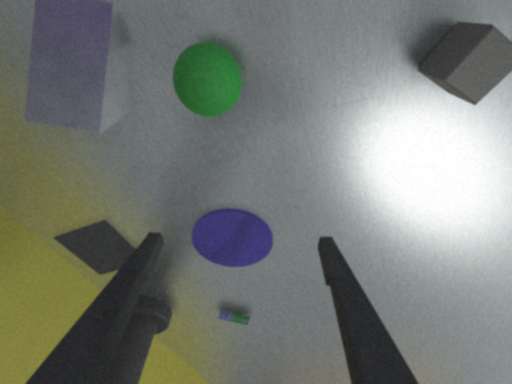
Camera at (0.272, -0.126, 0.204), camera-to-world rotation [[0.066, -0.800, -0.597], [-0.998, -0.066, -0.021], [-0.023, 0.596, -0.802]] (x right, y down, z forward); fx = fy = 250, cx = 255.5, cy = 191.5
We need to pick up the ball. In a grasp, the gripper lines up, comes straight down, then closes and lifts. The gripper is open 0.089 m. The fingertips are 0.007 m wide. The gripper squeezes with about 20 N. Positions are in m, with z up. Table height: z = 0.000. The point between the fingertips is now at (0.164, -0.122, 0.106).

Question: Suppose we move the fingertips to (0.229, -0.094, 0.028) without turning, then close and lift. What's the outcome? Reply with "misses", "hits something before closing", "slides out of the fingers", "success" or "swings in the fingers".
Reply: success
